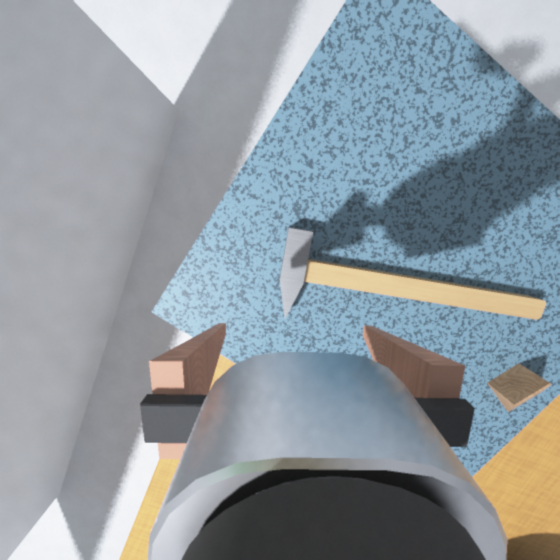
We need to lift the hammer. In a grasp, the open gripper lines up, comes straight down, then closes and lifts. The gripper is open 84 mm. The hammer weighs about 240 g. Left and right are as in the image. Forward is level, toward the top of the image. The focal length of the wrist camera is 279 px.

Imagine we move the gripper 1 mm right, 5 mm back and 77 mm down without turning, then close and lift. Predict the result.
It's held firmly, and lifts cleanly.
